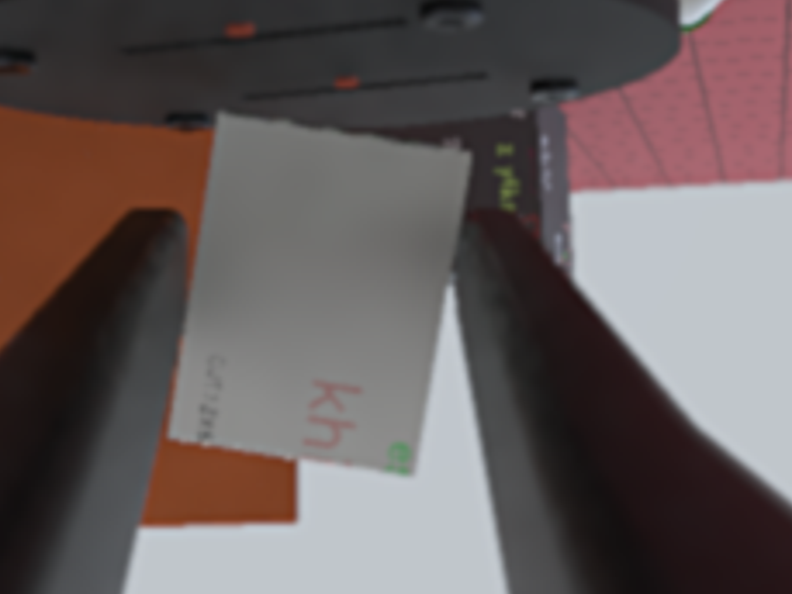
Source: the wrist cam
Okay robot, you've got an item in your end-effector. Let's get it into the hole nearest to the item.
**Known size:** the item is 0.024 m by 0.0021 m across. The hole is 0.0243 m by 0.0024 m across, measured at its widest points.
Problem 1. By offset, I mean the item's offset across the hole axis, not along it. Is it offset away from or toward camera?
Away

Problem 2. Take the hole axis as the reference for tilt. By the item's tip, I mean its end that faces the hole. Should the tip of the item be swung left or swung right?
It should be swung left.

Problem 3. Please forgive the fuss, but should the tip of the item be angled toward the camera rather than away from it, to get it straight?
No

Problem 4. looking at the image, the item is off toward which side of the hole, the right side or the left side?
the left side

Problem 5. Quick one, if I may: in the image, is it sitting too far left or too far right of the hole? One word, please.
left

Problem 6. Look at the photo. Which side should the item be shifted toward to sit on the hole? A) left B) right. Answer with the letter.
B
